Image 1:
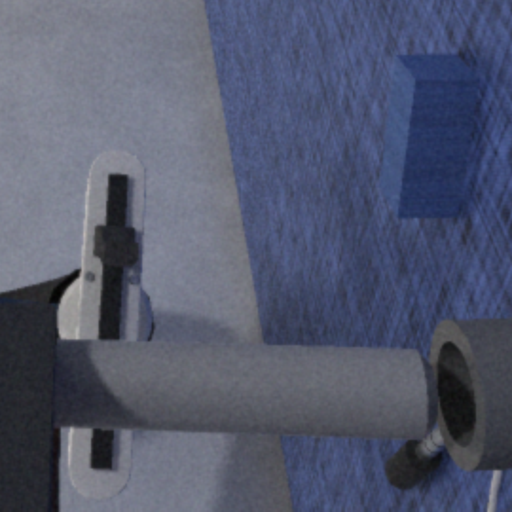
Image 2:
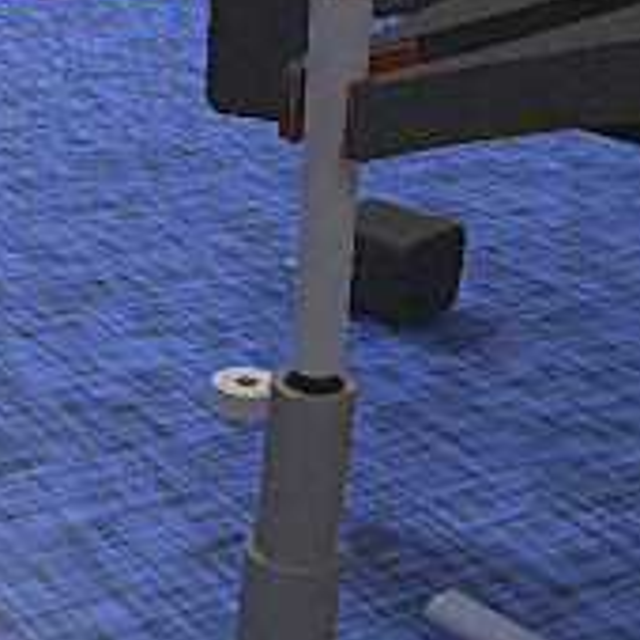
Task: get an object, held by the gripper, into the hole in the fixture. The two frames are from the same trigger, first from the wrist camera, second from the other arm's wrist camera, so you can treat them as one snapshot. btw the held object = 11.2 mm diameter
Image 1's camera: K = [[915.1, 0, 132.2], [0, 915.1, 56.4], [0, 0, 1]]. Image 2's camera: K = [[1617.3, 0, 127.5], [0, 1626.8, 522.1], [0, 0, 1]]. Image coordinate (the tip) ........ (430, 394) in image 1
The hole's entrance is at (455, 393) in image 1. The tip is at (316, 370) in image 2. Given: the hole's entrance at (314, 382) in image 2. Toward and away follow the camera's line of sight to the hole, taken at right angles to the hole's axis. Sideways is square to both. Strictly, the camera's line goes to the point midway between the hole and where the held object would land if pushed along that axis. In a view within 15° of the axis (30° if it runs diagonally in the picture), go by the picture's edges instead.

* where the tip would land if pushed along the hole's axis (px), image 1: (453, 393)
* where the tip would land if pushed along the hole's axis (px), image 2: (314, 383)
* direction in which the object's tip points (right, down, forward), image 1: [1.00, 0.00, -0.08]
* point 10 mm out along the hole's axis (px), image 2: (319, 337)
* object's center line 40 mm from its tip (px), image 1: (124, 384)
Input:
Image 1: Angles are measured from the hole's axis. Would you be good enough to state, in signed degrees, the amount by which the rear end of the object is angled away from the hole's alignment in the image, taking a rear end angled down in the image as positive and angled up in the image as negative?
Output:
-3.5°
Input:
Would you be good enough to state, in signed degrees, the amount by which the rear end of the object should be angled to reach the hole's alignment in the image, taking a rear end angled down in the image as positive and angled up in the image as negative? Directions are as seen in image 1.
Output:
+3.5°
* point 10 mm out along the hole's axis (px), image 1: (378, 395)
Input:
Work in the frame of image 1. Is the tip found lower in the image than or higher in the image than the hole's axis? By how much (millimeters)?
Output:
0.0 mm
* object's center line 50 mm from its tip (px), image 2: (332, 141)
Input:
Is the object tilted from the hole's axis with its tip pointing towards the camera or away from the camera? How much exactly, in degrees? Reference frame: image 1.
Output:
towards, 6.0°
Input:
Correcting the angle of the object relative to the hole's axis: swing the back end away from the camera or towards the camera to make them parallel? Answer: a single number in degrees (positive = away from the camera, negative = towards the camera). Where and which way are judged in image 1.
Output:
-6.0
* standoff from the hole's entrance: 3.0 mm
